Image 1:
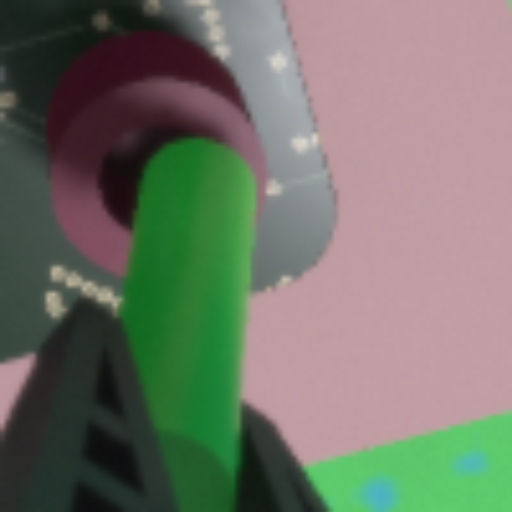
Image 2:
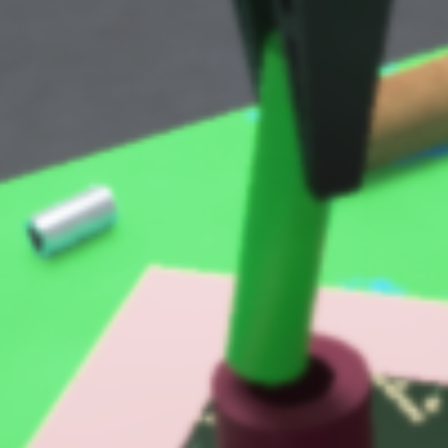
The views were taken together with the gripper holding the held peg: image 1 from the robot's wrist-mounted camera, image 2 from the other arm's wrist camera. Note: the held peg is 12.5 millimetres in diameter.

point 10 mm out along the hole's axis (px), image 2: [285, 324]
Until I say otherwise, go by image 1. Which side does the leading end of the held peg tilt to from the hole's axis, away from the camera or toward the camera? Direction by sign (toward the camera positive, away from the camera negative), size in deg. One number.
4
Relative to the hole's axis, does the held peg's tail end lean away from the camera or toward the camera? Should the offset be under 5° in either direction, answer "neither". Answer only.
neither
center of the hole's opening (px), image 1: [159, 182]
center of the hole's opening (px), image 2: [290, 378]
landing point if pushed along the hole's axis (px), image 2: [266, 372]
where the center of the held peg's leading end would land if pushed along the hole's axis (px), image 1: [195, 178]
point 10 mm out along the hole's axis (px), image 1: [167, 219]
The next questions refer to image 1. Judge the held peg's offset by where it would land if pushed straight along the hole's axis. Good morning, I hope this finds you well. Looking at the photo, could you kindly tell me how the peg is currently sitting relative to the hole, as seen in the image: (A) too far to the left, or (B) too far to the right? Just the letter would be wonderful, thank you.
B
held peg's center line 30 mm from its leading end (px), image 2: [292, 185]
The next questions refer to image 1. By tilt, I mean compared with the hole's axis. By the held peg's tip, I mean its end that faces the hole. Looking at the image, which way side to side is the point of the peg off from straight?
Right
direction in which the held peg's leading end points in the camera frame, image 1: [0.16, -0.35, 0.92]
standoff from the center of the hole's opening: 3.0 mm
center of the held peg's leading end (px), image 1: [198, 189]
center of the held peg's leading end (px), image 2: [265, 356]
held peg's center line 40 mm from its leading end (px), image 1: [170, 411]
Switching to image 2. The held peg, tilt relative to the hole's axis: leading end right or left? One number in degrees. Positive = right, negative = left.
-11
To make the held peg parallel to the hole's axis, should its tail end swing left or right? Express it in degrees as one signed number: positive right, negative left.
-11
